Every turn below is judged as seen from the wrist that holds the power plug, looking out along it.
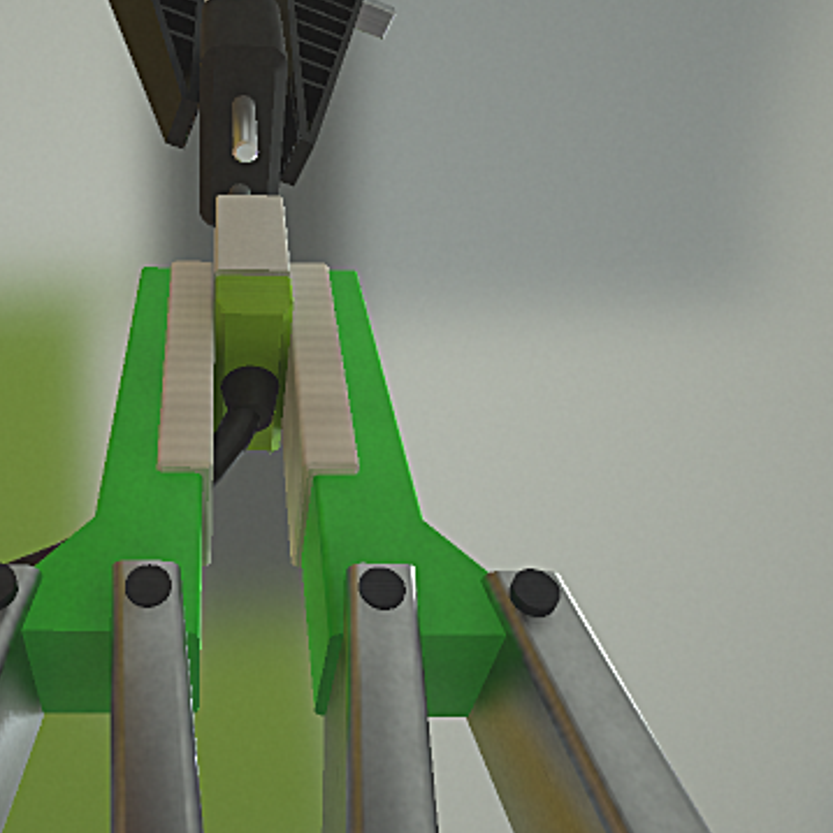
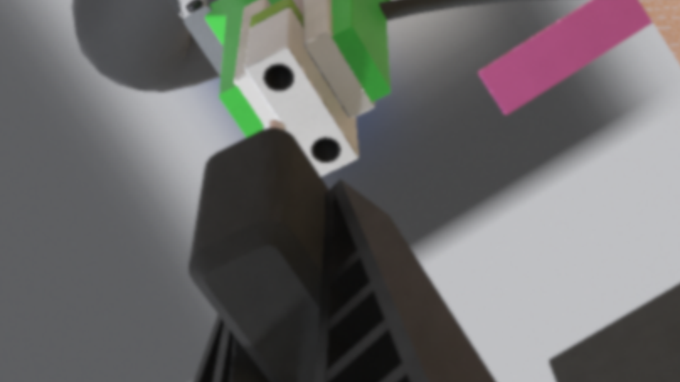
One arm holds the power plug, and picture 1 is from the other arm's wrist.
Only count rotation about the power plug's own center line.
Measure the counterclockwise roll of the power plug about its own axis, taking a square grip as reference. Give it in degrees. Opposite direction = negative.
-20
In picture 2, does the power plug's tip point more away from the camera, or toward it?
Away
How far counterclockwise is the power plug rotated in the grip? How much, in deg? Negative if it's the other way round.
-20
